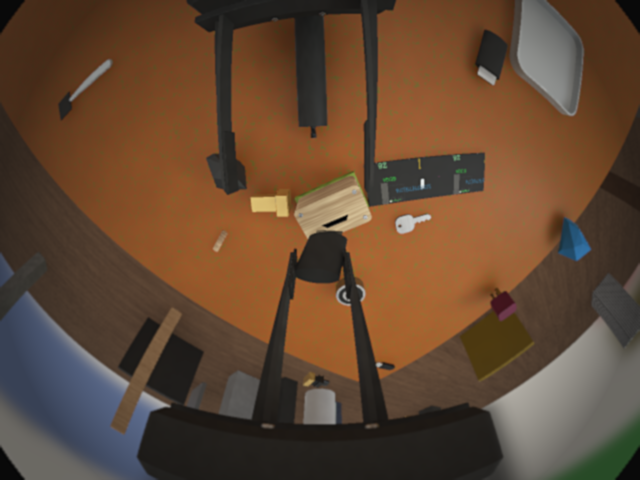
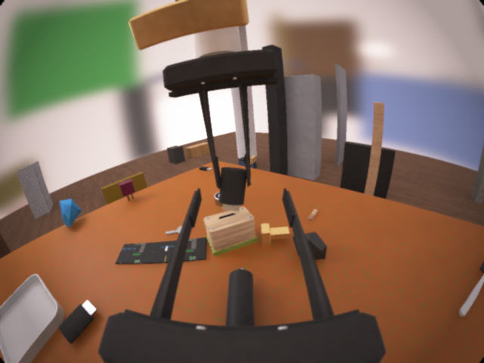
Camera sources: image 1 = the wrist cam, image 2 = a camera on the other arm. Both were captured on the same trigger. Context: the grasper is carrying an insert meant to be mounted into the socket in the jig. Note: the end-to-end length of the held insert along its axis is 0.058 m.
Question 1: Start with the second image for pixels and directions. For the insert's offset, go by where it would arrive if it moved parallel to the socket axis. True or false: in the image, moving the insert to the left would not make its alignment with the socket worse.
True
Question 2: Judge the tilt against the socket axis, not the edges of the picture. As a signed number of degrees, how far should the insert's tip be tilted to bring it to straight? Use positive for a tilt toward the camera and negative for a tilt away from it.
-2°
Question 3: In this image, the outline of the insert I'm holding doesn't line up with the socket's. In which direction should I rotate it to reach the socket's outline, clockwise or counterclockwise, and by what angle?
Counterclockwise, 23°.
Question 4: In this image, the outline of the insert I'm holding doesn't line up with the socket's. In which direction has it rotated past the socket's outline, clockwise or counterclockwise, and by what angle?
Clockwise, 23°.
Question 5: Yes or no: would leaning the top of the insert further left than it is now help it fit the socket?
yes
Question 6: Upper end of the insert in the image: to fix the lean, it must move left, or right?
left
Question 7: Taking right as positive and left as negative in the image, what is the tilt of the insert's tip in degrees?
-11°
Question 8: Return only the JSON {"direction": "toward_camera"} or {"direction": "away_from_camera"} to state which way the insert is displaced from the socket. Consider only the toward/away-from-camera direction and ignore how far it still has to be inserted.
{"direction": "away_from_camera"}
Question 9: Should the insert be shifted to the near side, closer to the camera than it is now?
Yes
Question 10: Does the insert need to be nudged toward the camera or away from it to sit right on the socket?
Toward it
